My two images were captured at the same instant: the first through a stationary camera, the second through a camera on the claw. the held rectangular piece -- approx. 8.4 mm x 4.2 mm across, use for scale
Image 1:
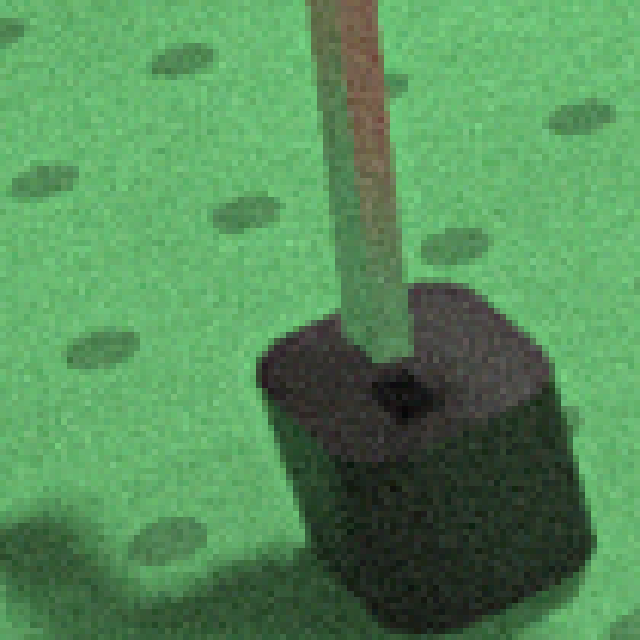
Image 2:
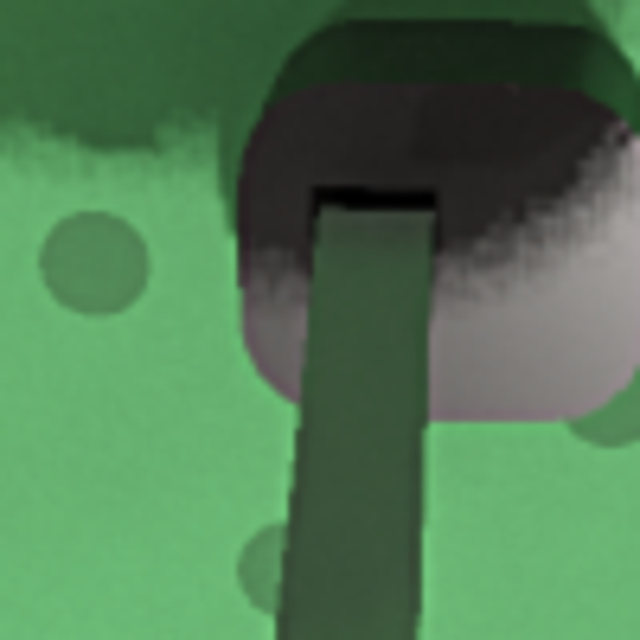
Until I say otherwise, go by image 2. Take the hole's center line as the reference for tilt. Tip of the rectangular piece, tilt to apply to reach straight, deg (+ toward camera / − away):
-10°
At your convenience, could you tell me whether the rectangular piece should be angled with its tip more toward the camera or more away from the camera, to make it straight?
Away
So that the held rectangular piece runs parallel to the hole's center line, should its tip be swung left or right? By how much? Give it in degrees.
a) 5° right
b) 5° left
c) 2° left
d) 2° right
a
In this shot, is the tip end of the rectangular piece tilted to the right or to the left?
It's tilted to the left.
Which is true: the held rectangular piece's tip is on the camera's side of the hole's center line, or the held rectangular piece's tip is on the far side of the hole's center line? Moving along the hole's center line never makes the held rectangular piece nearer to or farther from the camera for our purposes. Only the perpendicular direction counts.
Camera's side
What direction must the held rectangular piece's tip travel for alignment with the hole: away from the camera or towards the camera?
Away
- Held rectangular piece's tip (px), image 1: [378, 343]
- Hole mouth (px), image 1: [403, 396]
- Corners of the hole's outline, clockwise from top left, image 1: [361, 388], [405, 368], [446, 405], [401, 425]
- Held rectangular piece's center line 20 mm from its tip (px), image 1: [359, 165]
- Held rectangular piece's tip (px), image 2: [376, 236]
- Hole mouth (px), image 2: [375, 221]
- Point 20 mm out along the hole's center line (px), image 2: [354, 297]
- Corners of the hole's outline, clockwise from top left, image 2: [311, 186], [438, 188], [438, 256], [312, 254]
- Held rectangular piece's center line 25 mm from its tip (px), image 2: [364, 400]
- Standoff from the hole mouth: 6.8 mm
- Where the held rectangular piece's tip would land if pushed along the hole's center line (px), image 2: [382, 211]
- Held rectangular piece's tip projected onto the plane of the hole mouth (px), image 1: [394, 397]
